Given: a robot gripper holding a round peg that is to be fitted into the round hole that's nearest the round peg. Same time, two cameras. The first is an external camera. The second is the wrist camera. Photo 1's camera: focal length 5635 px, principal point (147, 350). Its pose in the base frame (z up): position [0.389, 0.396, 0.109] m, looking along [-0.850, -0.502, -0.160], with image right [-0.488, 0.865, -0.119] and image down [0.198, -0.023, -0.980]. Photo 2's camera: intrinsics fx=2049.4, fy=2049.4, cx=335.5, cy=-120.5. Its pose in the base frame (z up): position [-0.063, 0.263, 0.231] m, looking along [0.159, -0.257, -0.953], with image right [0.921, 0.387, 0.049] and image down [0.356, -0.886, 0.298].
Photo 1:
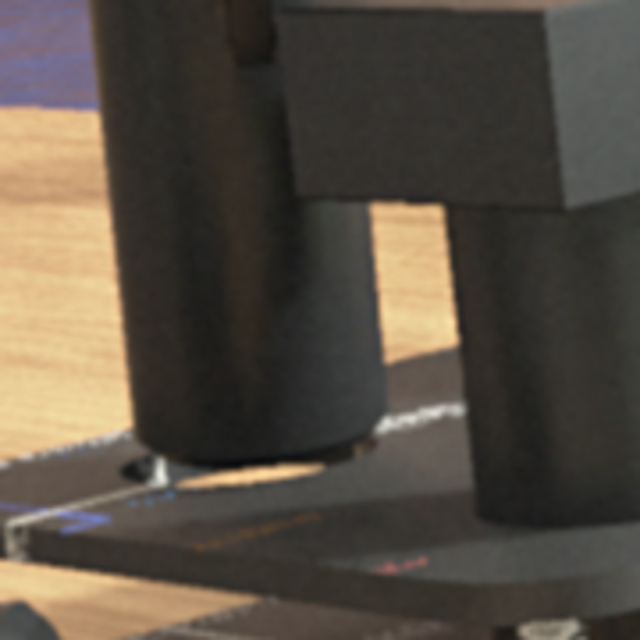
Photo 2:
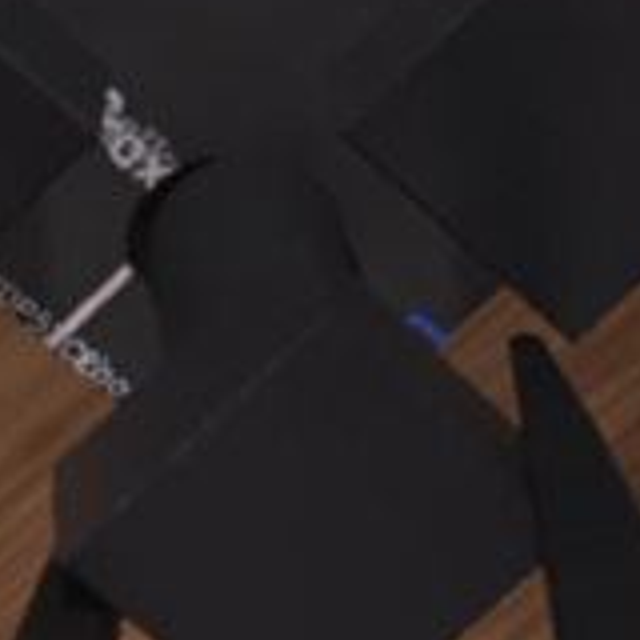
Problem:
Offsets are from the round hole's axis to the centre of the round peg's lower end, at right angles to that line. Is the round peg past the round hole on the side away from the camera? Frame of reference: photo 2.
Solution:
No
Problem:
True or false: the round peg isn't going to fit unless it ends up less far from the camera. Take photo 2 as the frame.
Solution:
False
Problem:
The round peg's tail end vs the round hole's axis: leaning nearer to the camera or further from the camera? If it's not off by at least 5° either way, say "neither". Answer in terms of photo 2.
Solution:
neither
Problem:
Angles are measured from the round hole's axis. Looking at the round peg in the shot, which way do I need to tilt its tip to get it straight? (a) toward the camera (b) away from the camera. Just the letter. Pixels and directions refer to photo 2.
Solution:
a
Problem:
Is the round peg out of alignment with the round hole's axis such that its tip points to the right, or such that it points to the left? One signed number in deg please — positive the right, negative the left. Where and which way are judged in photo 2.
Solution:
-6
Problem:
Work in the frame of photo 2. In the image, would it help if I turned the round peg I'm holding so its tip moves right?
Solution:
Yes
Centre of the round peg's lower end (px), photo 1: (262, 437)
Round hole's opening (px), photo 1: (248, 457)
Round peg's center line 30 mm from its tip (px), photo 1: (228, 94)
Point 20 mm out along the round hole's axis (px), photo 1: (220, 227)
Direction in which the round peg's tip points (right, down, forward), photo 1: [0.10, 0.96, 0.26]
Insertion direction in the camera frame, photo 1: [0.12, 0.98, 0.16]
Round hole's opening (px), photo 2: (225, 246)
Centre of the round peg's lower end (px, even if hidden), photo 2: (246, 240)
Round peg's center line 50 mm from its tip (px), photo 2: (306, 484)
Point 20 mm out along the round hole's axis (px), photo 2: (224, 336)
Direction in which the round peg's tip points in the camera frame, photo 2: [-0.15, -0.27, 0.95]
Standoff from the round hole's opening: 2 mm
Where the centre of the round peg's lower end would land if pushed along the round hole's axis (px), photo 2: (246, 231)
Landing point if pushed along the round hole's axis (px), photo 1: (265, 460)
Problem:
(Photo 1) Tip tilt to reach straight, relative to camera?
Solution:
6° toward the camera.
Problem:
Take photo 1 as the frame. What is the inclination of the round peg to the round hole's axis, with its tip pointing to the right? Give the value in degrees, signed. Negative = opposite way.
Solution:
-1
